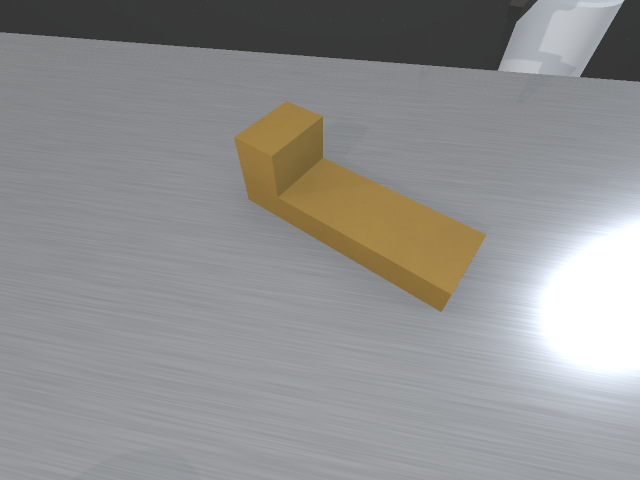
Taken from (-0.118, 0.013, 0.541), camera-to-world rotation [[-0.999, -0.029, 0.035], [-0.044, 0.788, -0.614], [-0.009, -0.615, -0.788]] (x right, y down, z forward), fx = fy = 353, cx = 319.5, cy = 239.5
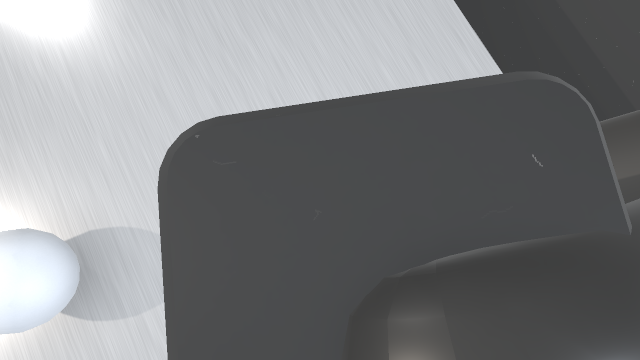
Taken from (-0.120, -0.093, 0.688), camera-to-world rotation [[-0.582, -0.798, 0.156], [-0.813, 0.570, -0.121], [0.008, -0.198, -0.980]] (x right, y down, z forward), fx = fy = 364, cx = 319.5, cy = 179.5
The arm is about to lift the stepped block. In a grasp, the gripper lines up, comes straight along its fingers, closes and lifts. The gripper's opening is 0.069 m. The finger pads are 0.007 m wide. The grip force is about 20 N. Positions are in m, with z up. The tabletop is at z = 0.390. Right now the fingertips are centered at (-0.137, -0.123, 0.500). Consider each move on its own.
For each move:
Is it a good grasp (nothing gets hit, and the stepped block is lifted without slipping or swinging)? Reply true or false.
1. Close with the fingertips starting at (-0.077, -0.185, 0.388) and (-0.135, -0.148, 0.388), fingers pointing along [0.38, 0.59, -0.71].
false
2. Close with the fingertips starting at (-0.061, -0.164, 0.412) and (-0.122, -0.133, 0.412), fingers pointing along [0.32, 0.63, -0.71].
true
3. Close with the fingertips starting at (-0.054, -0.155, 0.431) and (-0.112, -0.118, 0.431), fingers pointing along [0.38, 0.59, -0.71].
true
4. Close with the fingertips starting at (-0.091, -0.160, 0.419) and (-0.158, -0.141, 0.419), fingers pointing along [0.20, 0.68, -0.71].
false
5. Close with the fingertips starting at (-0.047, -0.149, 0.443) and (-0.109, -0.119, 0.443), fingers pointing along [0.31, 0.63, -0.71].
false
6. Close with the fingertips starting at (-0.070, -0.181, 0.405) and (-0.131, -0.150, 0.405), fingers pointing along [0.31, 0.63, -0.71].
false
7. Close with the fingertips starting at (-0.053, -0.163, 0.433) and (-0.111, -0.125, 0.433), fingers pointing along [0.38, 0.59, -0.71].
true
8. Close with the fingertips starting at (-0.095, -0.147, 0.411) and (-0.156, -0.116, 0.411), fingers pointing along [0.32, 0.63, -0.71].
false
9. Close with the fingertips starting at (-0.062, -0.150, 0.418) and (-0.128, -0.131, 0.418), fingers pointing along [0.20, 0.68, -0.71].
true
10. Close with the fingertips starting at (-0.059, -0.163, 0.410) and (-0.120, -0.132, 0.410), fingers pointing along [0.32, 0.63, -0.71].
true
